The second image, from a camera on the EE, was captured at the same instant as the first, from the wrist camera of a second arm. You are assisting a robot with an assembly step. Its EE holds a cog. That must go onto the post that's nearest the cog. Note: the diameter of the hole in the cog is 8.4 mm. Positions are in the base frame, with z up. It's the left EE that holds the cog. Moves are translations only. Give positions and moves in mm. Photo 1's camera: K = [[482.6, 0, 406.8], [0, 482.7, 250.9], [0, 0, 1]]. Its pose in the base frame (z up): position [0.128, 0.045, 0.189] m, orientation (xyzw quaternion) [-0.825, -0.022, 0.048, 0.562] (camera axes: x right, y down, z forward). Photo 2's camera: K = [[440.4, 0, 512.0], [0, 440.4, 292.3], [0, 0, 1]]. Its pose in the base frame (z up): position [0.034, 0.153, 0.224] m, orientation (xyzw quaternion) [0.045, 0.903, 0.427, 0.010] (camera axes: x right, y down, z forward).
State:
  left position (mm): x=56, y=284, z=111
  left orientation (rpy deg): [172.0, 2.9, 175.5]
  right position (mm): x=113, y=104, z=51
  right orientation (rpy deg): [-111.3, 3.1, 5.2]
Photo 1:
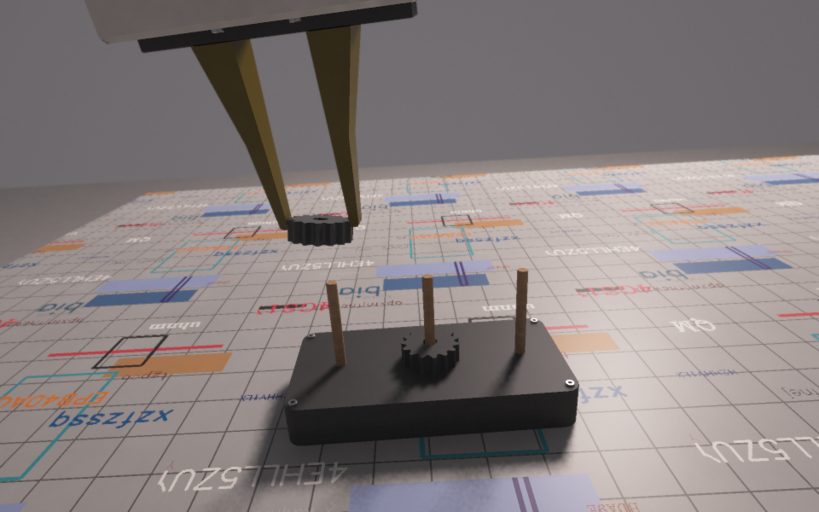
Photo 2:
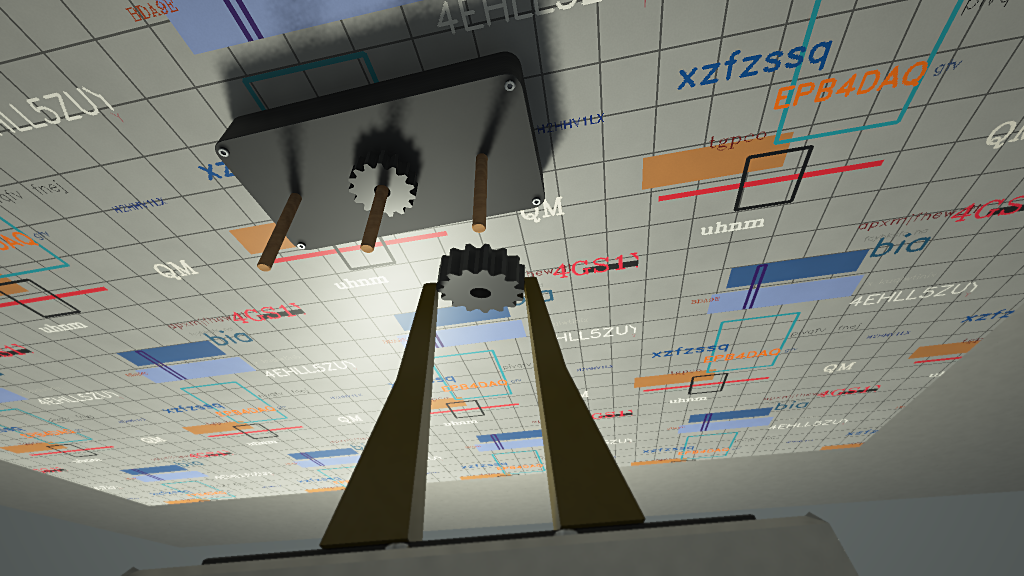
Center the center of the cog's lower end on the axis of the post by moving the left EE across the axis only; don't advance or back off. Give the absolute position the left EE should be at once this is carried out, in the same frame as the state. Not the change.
x=58, y=286, z=111
